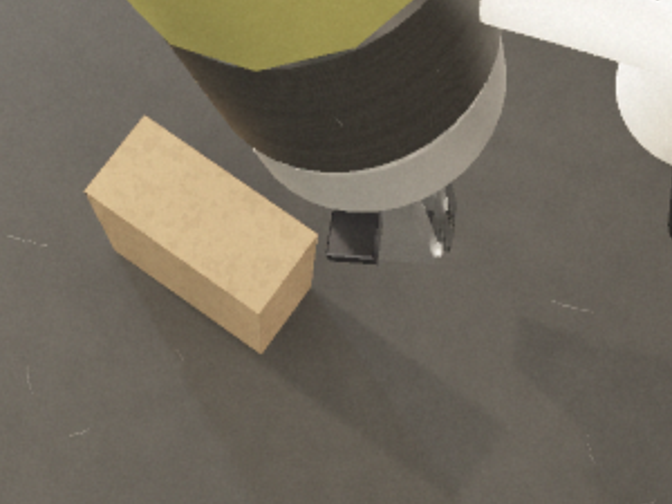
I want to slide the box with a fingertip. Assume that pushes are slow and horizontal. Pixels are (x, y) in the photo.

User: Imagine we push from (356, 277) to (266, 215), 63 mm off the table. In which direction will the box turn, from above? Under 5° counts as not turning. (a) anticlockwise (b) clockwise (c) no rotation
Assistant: a
